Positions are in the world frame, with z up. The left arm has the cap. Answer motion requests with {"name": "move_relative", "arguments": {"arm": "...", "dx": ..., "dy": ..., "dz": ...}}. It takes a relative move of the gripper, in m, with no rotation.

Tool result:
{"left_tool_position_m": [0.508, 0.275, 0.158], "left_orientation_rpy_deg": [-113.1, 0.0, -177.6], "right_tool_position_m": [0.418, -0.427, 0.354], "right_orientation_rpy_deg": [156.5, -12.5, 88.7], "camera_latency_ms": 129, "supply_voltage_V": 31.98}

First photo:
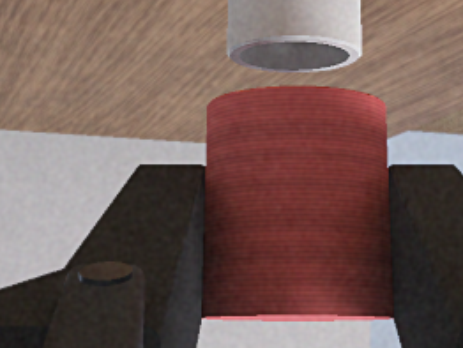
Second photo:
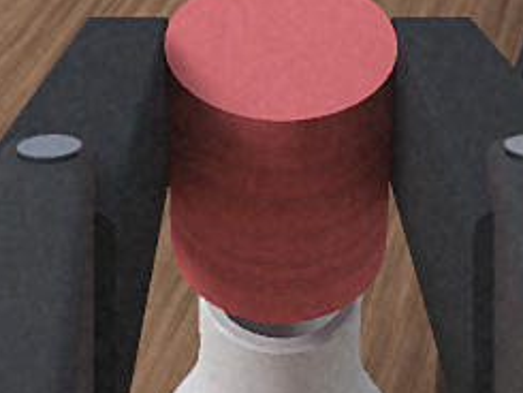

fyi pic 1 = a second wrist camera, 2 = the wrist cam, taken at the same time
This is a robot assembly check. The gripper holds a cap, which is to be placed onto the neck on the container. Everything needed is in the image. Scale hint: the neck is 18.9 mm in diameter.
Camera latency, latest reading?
129 ms
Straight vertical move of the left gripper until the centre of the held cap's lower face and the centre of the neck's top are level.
{"name": "move_relative", "arguments": {"arm": "left", "dx": 0.000, "dy": 0.000, "dz": -0.007}}
